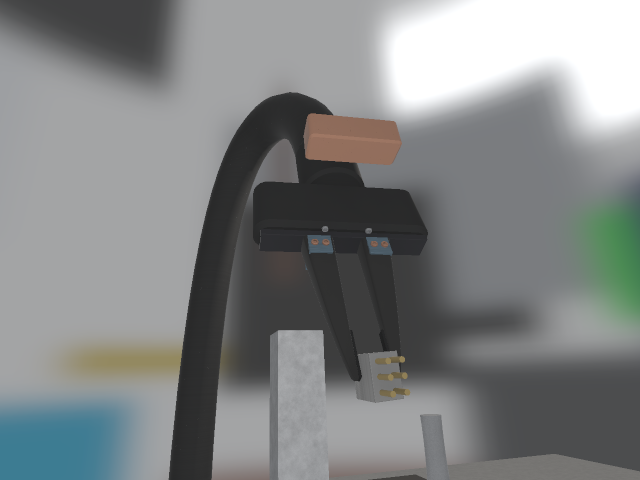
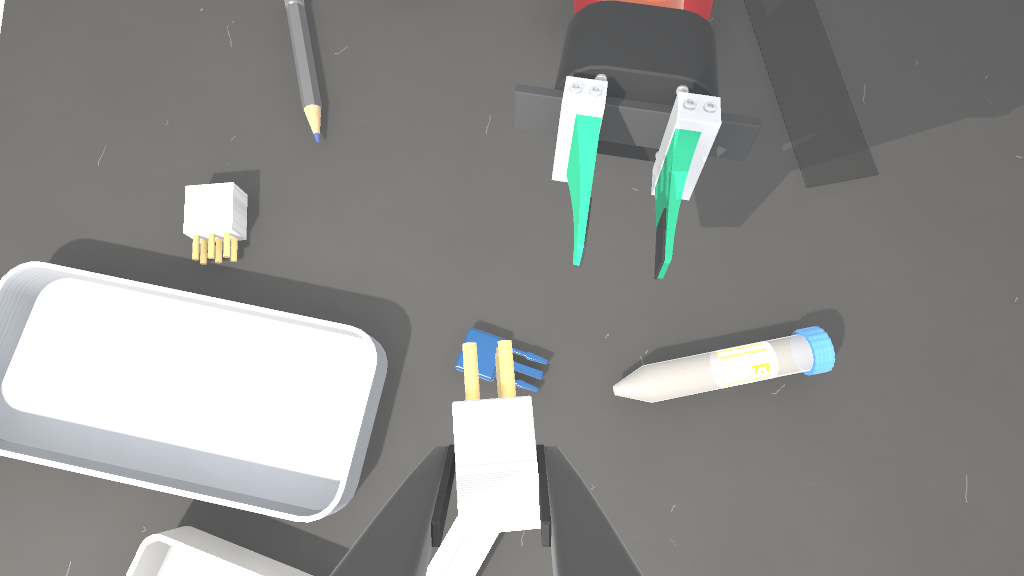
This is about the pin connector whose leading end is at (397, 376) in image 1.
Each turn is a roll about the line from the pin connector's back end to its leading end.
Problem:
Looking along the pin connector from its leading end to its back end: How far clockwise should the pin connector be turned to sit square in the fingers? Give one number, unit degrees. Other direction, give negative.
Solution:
4
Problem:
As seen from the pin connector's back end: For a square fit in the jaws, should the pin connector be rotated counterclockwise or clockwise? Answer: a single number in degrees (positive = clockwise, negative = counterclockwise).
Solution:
-4
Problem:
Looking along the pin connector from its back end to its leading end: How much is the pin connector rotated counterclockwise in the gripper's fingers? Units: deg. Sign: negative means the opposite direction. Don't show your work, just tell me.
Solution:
-4
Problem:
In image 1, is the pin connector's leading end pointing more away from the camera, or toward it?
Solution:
toward
